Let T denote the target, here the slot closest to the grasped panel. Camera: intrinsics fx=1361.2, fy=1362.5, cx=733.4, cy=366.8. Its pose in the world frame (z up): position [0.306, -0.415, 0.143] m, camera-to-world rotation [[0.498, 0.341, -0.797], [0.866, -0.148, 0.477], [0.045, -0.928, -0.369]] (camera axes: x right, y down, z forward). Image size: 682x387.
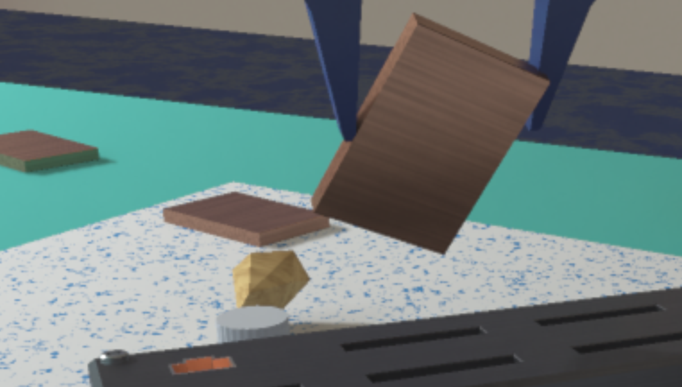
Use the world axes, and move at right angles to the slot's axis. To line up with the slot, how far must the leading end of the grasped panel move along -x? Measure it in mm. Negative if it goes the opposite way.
-0.1
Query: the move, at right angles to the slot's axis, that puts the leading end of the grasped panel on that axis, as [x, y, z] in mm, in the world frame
[0.1, 6.8, 0.0]
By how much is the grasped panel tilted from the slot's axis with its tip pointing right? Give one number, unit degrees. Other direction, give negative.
-29
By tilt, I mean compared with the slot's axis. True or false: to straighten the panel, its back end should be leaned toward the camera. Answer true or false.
false
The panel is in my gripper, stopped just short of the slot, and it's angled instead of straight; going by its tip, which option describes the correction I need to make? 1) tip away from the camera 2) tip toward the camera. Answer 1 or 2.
2
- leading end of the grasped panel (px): (378, 228)
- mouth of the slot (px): (414, 338)
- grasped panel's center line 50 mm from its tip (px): (483, 48)
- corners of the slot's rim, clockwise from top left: (340, 344), (479, 326), (487, 333), (346, 351)
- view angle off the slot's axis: 73 degrees
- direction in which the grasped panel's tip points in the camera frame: [-0.55, 0.73, 0.40]
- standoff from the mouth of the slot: 27.1 mm
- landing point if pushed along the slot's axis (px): (386, 342)
